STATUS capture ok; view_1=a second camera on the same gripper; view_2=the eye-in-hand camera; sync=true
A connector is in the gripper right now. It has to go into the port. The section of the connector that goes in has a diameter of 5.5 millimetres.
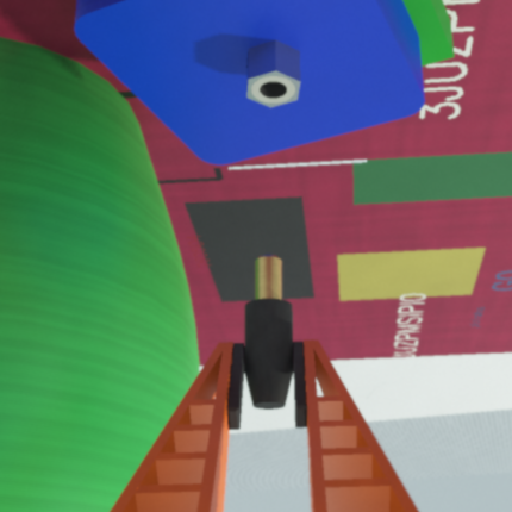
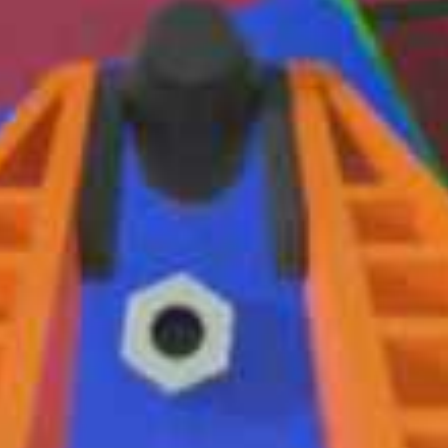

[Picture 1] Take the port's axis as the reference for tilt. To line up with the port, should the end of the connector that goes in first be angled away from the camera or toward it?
away
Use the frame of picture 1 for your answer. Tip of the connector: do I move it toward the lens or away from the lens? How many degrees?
Away from the lens, 3°
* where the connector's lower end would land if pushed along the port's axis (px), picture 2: (192,280)
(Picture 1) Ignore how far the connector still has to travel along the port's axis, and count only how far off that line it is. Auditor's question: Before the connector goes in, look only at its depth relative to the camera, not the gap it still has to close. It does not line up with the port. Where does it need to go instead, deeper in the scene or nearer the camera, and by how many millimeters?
Nearer the camera, 5.8 mm
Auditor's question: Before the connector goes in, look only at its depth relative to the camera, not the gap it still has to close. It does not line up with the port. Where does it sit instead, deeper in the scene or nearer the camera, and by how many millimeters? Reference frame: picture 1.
Deeper in the scene, 5.8 mm
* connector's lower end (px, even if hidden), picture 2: (191,187)
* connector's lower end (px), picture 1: (268,257)
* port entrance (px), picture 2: (177,331)
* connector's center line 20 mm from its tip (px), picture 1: (268,347)
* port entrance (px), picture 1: (273,89)
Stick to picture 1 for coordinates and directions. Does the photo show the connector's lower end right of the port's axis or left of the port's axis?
left
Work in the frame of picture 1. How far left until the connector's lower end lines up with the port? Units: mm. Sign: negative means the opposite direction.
-1.5
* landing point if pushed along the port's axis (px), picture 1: (266,105)
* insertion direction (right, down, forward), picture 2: [0.01, 0.30, 0.95]
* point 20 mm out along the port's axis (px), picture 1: (274,166)
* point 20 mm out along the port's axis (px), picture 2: (175,295)
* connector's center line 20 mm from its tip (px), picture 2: (192,104)
